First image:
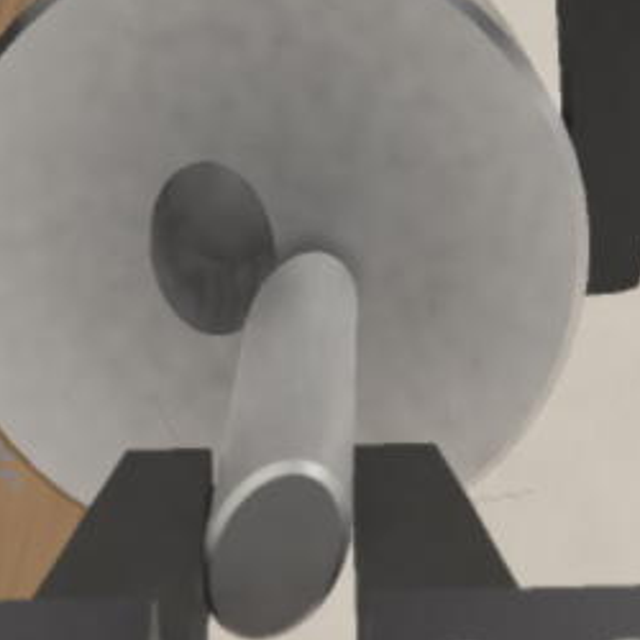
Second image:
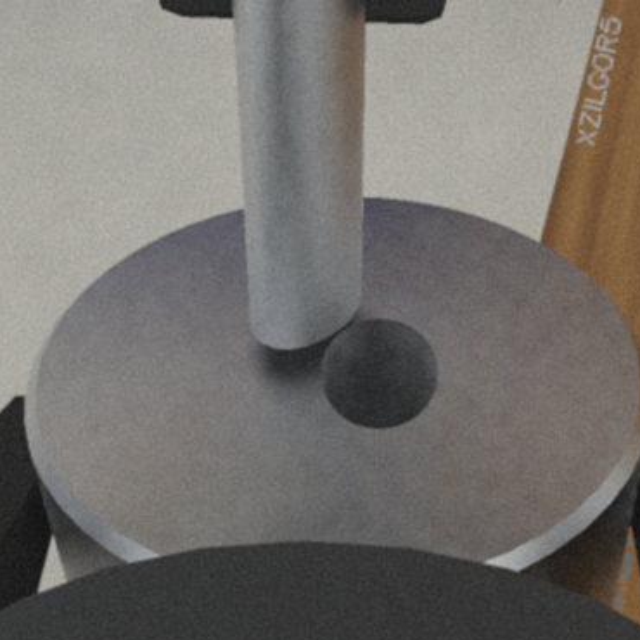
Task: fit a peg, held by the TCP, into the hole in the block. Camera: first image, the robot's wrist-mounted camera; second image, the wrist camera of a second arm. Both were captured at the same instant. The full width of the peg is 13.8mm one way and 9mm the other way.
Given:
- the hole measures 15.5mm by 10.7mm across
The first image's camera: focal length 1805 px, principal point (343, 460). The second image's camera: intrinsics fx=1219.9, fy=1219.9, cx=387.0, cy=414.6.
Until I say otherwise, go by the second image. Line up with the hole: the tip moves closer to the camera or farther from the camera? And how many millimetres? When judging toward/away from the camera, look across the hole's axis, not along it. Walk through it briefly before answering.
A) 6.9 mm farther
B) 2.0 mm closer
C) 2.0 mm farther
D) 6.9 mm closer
The second image: tip at (307, 312), hole at (379, 370)
The first image: tip at (299, 323), hole at (212, 250)
Let g be the gap along the axis, d the offset away from the second image's camera, and s the offset to the right in the second image
s ≈ -6.5 mm
In the second image it looks 5.6 mm out along the axis: 0.76 g + 0.65 d + 0.02 s = 5.6
In the first image it looks 4.5 mm out along the axis: 0.29 g + 0.9 d + 0.34 s = 4.5
Solving: g = 1.6 mm, d = 6.9 mm
Answer: D
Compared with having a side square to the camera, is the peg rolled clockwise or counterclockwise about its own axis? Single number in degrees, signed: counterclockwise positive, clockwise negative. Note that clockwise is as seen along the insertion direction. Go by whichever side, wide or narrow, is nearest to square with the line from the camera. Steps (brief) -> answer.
Across its tip, its midline runs from (271, 300) to (342, 323)
Square to the camera, that would run from (266, 312) to (347, 311)
So it's rolled about 30° clockwise
Answer: -30
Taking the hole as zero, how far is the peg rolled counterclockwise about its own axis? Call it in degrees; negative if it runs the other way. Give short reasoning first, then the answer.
Across its tip, its midline runs from (271, 300) to (342, 323)
Matched to the hole, that would run from (266, 311) to (347, 313)
So it's rolled about 27° clockwise
Answer: -27
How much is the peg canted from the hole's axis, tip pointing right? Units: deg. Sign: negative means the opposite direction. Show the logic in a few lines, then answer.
Tip at (307, 312)
20 mm back along its center line: (303, 116)
If it were straight, that would be at (296, 120)
The difference has a component of 7.0 px right
At about 12.05 px/mm, that's 7.0 / 12.05 = 0.6 mm
Its back end leans asin(0.6 / 20) = 2° that way, so its tip points left
Answer: -2
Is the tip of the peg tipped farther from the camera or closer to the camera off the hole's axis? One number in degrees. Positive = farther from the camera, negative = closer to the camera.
-2
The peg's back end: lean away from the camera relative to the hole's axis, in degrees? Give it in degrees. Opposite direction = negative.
2
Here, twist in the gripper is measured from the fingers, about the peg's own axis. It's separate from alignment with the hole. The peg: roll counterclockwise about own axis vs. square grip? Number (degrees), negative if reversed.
-23
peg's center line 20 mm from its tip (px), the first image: (290, 415)
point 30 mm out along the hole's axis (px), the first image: (187, 371)
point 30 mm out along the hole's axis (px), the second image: (377, 62)
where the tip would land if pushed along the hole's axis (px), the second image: (307, 325)
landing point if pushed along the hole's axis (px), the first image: (300, 317)
